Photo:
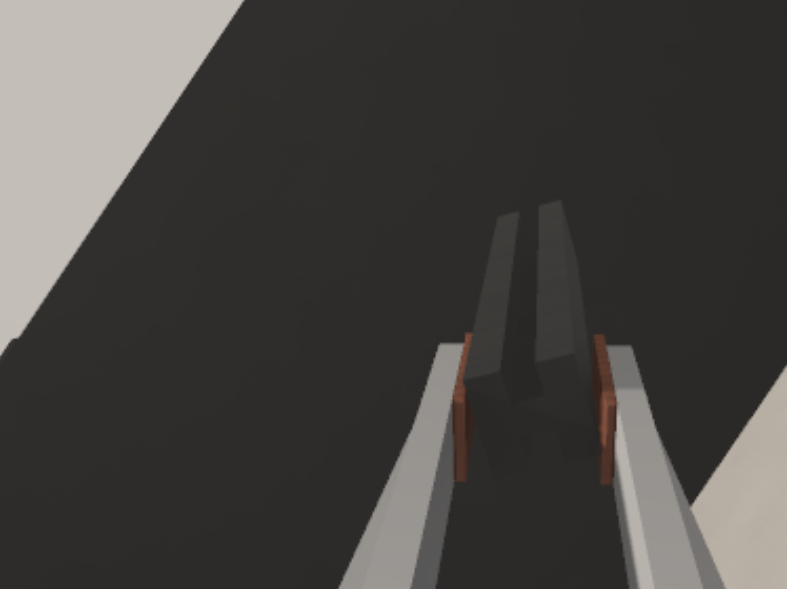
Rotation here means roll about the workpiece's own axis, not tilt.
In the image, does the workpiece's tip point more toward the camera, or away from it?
Away

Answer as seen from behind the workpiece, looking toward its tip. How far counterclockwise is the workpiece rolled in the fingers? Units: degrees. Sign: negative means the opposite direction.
+16
